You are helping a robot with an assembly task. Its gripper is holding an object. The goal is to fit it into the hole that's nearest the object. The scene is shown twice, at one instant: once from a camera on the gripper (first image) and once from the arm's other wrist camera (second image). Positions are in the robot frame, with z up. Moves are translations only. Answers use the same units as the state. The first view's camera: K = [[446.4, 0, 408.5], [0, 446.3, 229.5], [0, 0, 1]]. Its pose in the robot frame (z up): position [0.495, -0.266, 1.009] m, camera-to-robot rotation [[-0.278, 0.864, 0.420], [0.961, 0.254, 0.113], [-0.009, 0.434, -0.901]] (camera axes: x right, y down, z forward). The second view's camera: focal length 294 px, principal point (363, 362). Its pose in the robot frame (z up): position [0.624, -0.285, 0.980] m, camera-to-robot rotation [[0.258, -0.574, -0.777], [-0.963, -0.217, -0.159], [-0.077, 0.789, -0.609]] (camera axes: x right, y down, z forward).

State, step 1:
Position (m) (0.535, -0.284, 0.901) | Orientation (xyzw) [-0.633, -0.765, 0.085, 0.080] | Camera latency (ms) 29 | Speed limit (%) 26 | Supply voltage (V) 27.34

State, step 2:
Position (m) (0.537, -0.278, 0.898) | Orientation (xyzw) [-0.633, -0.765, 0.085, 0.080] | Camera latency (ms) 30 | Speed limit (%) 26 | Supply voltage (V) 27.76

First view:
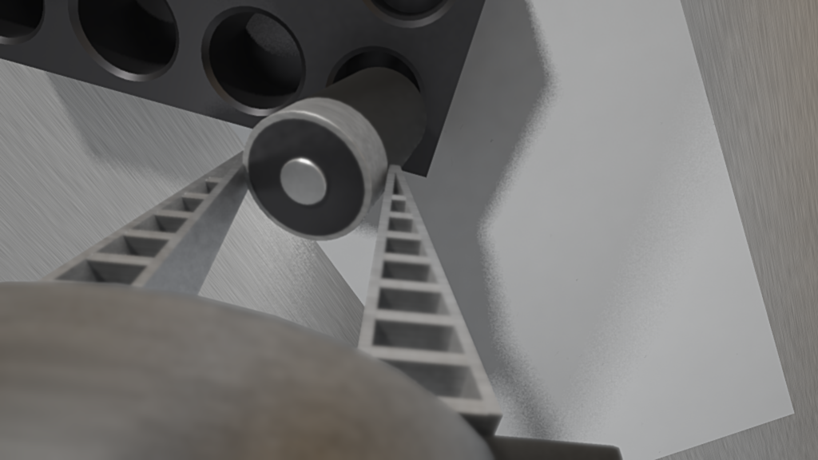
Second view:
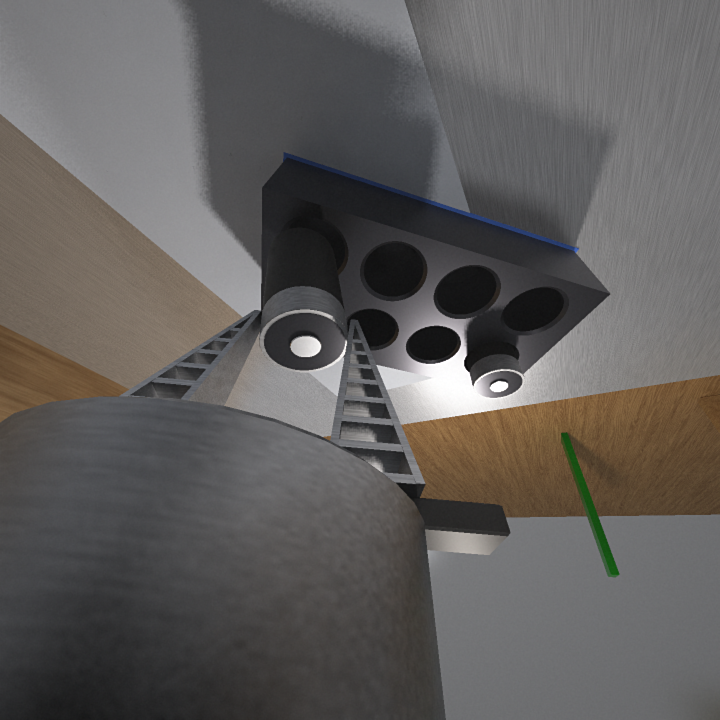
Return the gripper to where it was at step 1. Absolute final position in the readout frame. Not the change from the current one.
(0.535, -0.284, 0.901)
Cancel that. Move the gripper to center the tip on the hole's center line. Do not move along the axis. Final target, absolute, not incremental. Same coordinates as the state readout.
(0.536, -0.282, 0.898)
